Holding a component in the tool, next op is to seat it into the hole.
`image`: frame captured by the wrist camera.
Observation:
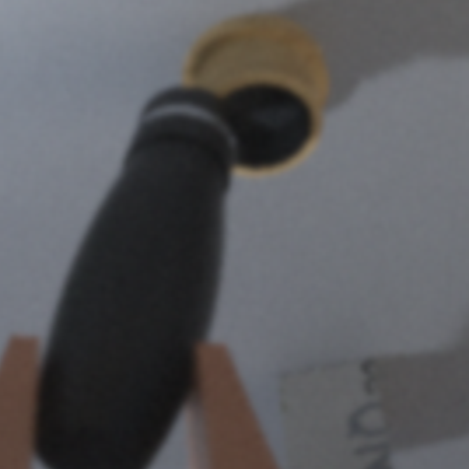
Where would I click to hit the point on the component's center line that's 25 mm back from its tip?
(156, 244)

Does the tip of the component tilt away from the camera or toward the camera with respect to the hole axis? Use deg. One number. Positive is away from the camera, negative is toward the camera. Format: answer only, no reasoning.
1

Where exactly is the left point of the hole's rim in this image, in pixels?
(207, 131)

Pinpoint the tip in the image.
(190, 125)

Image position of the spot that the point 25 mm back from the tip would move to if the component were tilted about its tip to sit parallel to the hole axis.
(189, 248)

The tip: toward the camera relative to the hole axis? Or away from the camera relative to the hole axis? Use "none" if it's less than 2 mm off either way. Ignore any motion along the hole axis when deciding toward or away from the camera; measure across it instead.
Toward

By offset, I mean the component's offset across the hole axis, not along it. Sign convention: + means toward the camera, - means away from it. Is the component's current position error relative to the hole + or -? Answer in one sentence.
The error is +.

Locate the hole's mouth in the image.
(259, 128)

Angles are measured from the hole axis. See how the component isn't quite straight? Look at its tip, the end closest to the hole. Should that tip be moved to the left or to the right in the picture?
Left

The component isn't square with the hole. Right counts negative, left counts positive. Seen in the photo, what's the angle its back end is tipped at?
9°

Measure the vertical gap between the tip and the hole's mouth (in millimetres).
2.7 mm

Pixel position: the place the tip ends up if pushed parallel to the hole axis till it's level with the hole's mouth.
(190, 114)
